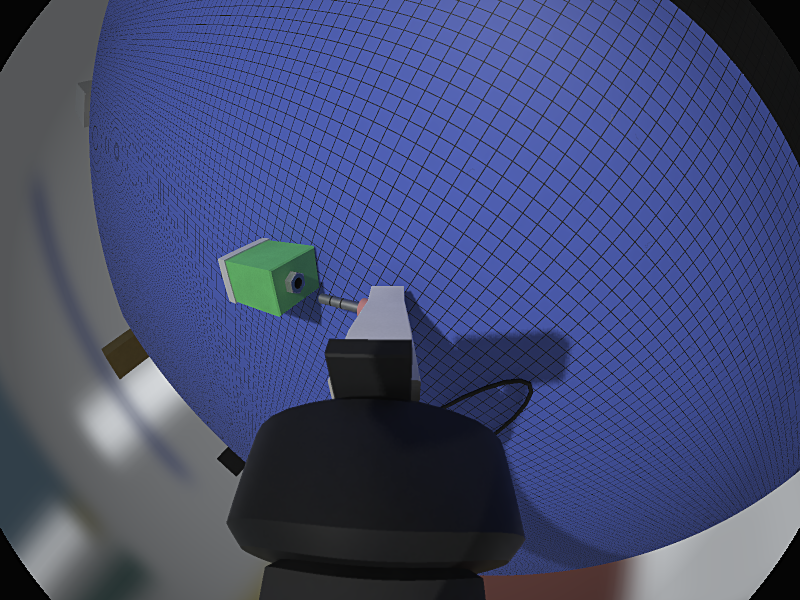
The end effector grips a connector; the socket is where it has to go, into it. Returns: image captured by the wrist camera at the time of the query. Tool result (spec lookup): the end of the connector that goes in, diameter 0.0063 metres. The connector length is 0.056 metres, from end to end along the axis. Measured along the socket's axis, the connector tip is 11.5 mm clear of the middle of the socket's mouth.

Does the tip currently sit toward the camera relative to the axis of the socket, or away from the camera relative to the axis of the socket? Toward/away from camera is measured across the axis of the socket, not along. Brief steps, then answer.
Tip at (320, 297), socket at (298, 283)
Gap along the axis ≈ 11.5 mm
Pushed straight in, it lands at (306, 294)
Its miss has a component of 10.5 px away from the camera
Scale that way ≈ 1.01 px/mm
Offset = 10.5 / 1.01 = 10.4 mm
Final answer: away
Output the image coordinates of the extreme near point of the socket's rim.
(294, 282)
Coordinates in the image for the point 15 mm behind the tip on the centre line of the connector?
(340, 303)
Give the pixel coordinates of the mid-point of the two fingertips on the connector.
(388, 308)
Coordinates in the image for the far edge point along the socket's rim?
(301, 284)
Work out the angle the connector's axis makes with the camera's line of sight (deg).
54
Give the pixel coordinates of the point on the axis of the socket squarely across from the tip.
(312, 286)
